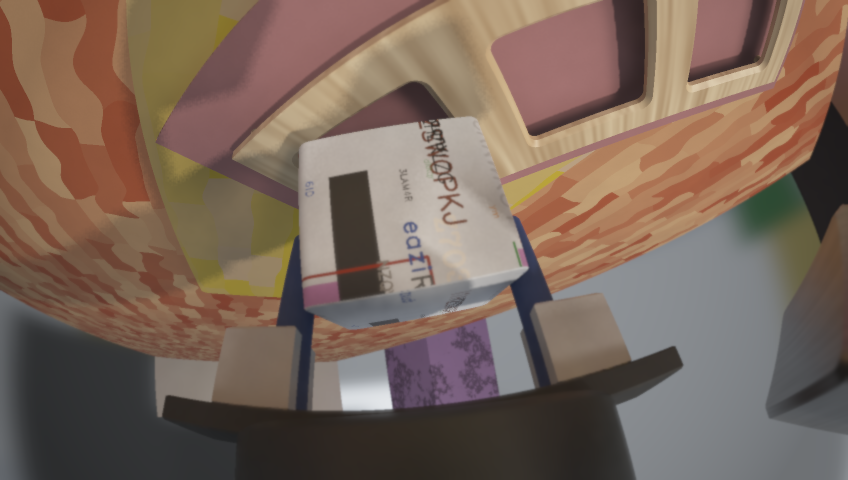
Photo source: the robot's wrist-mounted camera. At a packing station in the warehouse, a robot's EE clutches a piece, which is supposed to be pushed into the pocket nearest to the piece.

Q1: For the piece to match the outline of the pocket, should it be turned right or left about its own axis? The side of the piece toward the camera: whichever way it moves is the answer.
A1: left

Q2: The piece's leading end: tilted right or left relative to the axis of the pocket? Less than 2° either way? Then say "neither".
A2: left

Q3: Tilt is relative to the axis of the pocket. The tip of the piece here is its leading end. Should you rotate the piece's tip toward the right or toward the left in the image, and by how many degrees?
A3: Toward the right, 3°

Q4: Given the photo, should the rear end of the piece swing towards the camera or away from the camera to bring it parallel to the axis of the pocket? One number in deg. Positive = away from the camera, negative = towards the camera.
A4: -2

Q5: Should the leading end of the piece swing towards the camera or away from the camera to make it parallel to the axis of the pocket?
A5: away

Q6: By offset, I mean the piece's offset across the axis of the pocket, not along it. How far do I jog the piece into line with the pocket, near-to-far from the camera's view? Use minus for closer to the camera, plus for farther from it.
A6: +4.9 mm

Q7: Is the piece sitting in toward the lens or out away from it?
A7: in

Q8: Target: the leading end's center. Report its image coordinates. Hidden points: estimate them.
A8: (393, 176)

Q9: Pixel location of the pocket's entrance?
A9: (394, 161)

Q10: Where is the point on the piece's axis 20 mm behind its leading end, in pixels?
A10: (404, 231)

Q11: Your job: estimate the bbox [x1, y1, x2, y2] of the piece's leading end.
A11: [296, 114, 479, 221]

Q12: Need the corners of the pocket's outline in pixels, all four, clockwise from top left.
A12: (293, 160), (418, 81), (484, 166), (380, 210)

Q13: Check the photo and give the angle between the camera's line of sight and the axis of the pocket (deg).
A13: 52

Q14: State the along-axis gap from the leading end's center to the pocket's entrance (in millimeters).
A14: 10.2

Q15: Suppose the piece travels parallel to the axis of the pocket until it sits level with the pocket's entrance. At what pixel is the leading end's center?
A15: (391, 153)

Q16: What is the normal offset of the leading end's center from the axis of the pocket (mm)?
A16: 5.0
